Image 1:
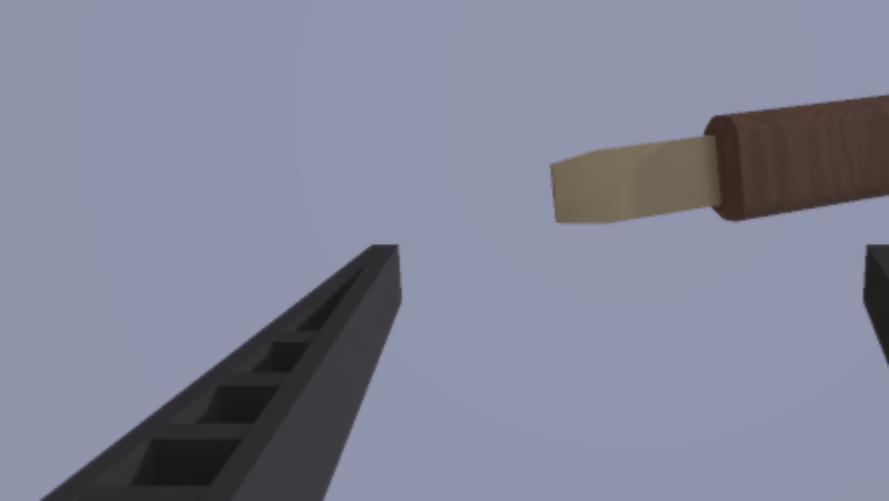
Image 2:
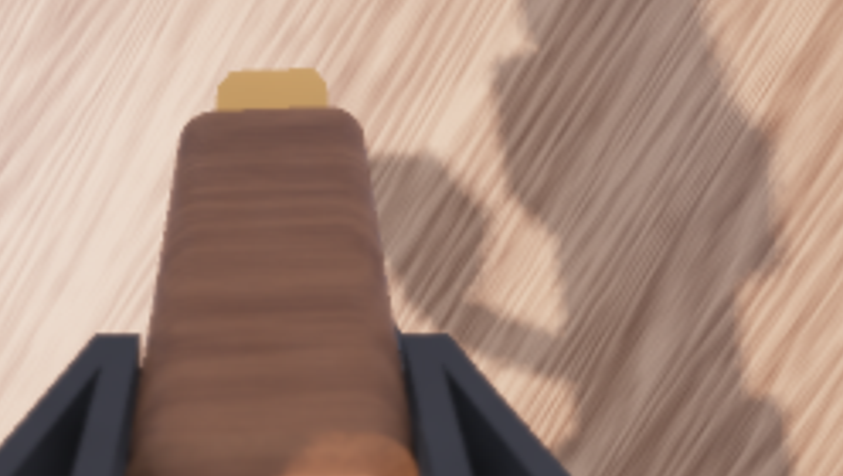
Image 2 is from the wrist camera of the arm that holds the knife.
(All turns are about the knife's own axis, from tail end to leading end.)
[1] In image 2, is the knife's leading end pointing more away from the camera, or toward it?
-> Away
